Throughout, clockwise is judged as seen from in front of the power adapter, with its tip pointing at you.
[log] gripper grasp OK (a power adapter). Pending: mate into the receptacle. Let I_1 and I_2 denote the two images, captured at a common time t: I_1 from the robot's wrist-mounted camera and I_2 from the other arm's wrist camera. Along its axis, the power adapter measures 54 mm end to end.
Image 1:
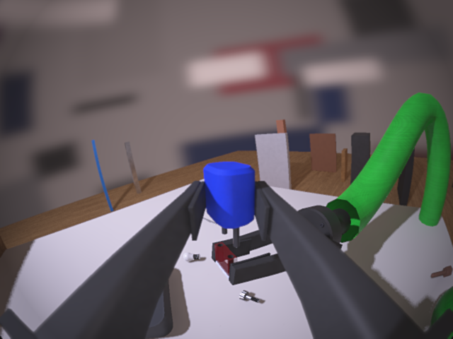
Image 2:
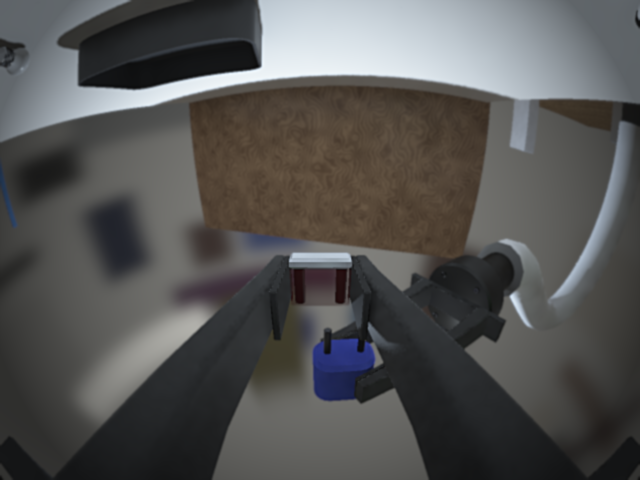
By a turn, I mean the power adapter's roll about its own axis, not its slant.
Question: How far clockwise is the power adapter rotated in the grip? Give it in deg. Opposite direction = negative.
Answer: 26
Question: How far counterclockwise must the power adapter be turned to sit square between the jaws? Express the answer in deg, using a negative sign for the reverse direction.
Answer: 26
